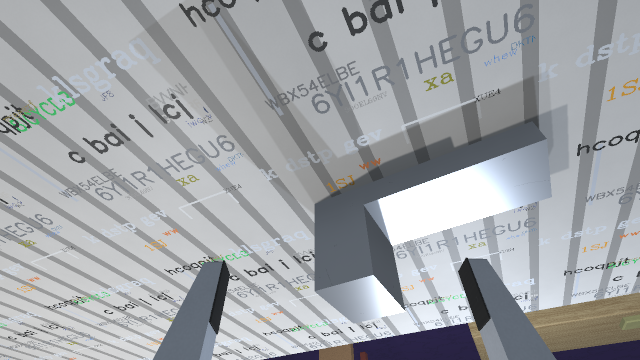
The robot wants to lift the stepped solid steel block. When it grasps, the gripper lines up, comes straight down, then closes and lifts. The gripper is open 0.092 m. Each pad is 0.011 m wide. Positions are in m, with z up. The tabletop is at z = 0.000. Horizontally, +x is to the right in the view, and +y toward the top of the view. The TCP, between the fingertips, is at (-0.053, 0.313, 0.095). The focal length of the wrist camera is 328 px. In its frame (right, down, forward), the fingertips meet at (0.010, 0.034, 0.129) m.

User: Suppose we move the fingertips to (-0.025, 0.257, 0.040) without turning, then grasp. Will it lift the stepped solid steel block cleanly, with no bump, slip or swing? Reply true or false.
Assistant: false

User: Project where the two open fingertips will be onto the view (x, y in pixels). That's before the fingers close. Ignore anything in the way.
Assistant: (306, 236) and (451, 234)

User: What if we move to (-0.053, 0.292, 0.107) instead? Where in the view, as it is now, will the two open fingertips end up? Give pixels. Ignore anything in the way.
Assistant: (231, 321) and (456, 318)

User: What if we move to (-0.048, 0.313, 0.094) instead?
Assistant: (242, 265) and (475, 263)

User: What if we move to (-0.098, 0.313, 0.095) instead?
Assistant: (111, 268) and (347, 265)

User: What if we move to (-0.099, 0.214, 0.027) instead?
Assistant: (209, 256) and (332, 255)

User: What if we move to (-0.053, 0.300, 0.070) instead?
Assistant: (242, 235) and (436, 233)

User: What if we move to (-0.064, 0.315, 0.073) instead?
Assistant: (211, 218) and (422, 216)

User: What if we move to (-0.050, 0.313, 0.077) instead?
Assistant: (241, 230) and (454, 228)
